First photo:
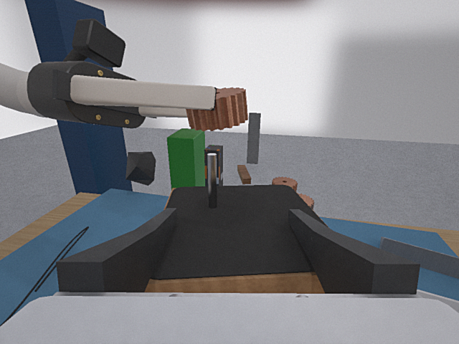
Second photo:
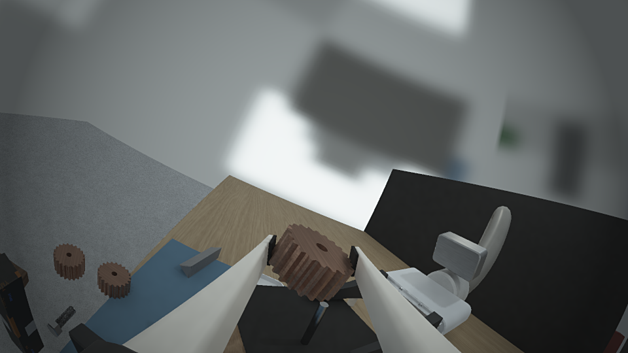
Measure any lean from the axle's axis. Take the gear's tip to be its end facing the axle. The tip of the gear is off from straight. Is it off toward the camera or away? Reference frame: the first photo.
away
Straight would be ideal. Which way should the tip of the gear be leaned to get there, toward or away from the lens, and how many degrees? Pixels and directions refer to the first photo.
Toward the lens, 10°
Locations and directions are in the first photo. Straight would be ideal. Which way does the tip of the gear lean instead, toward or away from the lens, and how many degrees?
Away from the lens, 10°
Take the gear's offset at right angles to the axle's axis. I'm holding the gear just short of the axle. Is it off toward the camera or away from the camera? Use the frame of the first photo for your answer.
It's off away from the camera.
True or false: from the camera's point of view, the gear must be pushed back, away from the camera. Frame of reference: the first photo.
False
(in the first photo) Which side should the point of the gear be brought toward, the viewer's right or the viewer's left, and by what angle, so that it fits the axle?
The viewer's left, 8°
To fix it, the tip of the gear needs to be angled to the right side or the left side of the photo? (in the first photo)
It needs to be angled to the left side.
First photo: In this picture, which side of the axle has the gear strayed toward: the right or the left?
It has strayed toward the right.
